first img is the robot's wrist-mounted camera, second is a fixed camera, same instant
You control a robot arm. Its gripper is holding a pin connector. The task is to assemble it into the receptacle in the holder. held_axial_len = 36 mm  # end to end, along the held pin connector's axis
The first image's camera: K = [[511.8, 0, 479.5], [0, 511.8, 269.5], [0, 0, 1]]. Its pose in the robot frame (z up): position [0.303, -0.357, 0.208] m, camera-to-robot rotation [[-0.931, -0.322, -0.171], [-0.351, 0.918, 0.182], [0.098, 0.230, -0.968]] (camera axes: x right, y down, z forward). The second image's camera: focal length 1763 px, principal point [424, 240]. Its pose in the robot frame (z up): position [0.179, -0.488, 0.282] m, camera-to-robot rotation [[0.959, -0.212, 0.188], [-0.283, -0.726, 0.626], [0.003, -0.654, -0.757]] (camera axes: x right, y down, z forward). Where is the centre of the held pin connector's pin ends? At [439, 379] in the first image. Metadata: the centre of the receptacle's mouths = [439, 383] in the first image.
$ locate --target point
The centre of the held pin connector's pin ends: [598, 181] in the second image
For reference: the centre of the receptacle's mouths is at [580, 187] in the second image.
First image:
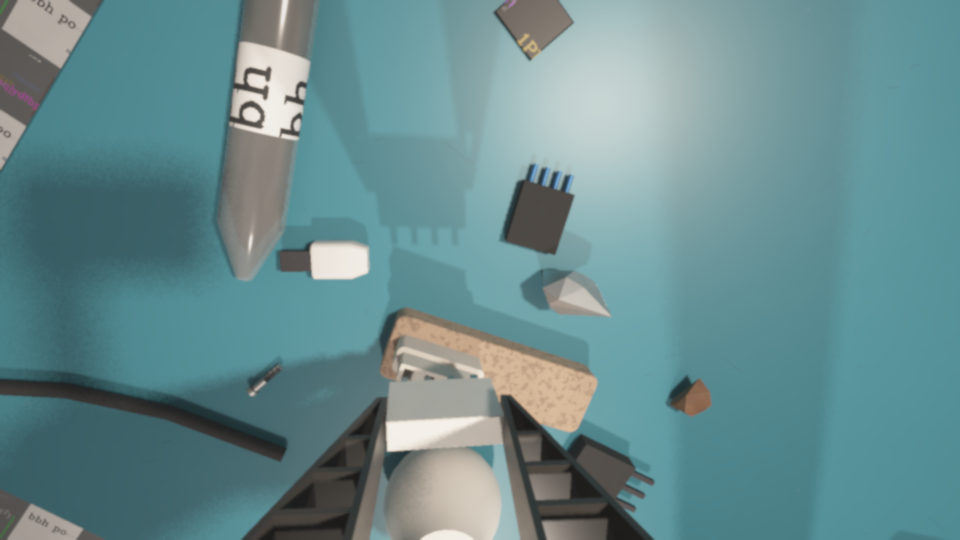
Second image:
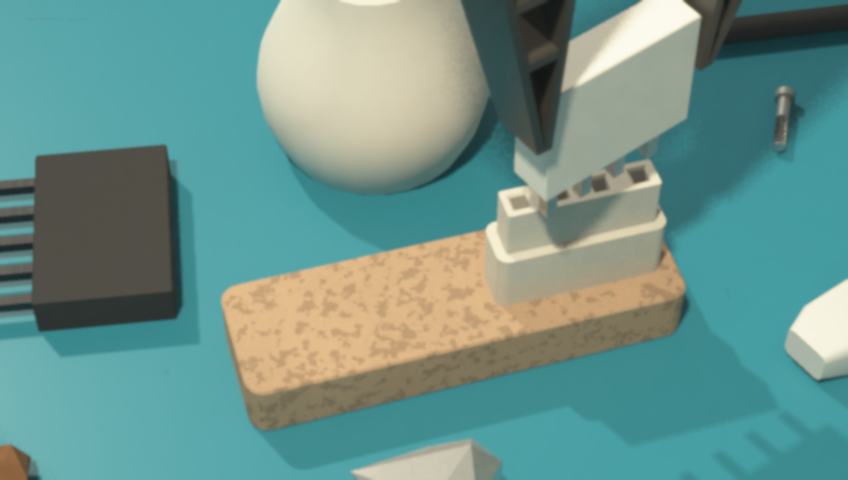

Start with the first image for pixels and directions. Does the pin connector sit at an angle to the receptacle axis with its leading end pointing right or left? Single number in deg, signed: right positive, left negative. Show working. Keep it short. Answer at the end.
Leading end at [439, 379]
30 mm back along its center line: [444, 422]
If it were straight, that would be at [441, 424]
The difference has a component of 3.5 px right
At about 3.44 px/mm, that's 3.5 / 3.44 = 1.0 mm
Its back end leans asin(1.0 / 30) = 2° that way, so its leading end points left
=> -2

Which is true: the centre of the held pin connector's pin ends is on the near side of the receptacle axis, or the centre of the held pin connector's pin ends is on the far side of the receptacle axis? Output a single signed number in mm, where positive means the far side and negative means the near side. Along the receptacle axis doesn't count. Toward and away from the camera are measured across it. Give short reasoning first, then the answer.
The first image: leading end at [439, 379], receptacle at [439, 383]
The second image: leading end at [598, 181], receptacle at [580, 187]
Let g be the gap along the axis, d the offset away from the first image's camera, and s the offset to the right in the first image
s ≈ 0.1 mm
In the first image it looks -1.6 mm out along the axis: 0.44 g + 0.9 d = -1.6
In the second image it looks 1.5 mm out along the axis: 0.68 g + 0.51 d - 0.53 s = 1.5
Solving: g = 5.7 mm, d = -4.6 mm
=> -4.6

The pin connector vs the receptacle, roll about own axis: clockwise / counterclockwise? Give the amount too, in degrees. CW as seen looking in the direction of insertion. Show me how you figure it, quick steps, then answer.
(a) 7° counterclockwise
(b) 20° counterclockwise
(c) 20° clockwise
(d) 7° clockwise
Across its leading end, its midline runs from [400, 380] to [476, 377]
Matched to the receptacle, that would run from [402, 368] to [474, 389]
So it's rolled about 20° counterclockwise
=> b

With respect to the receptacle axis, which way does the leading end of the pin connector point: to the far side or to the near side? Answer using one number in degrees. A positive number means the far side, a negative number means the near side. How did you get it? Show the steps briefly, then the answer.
Leading end at [439, 379]
30 mm back along its center line: [444, 422]
If it were straight, that would be at [441, 424]
The difference has a component of 0.9 px to the near side
At about 3.09 px/mm, that's 0.9 / 3.09 = 0.3 mm
Its back end leans asin(0.3 / 30) = 1° that way, so its leading end points to the far side
=> 1
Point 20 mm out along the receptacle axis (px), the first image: [440, 411]
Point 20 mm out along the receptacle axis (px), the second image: [588, 112]
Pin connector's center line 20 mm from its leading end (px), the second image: [604, 106]
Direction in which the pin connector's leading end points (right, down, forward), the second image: [0.02, 0.63, 0.78]
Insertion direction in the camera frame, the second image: [0.00, 0.65, 0.76]
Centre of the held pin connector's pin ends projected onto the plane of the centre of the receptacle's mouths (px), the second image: [595, 201]
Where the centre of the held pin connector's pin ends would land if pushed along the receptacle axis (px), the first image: [438, 372]
